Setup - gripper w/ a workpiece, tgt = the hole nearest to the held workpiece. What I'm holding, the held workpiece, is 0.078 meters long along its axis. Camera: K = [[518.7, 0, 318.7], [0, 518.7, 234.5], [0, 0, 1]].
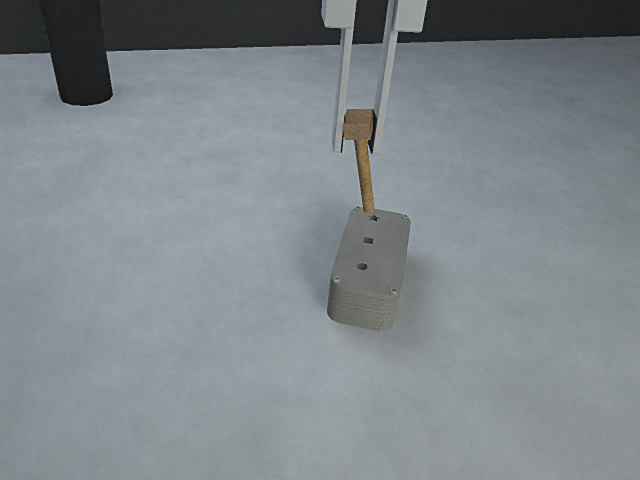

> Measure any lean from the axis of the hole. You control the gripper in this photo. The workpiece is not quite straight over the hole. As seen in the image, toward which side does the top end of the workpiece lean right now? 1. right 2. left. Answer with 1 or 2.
2

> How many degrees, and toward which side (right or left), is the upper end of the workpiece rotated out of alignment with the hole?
10° to the left

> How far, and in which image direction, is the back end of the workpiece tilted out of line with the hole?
10° to the left

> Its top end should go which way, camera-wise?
Away from the camera.

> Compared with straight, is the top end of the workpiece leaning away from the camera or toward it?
Toward

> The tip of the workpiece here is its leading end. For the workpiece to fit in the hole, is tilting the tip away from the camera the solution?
No

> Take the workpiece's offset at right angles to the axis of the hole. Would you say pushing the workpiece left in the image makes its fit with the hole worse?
Yes

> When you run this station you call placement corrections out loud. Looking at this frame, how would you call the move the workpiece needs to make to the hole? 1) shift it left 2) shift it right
2

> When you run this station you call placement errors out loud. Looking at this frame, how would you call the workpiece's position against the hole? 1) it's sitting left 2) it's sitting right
1

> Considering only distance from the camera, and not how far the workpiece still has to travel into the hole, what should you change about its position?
Move it closer to the camera

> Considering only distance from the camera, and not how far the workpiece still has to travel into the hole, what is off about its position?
It is too far from the camera

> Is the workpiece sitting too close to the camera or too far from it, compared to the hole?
Too far
